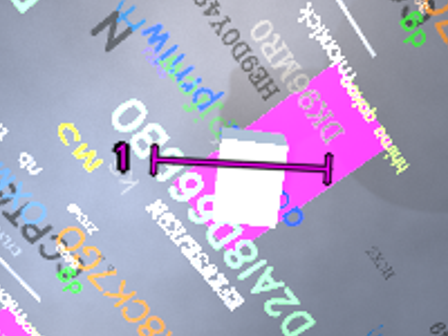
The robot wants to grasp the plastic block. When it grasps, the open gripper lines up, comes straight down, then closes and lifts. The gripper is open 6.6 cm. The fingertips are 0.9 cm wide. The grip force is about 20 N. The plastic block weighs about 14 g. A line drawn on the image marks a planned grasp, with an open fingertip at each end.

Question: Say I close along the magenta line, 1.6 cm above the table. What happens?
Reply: It's held firmly, and lifts cleanly.
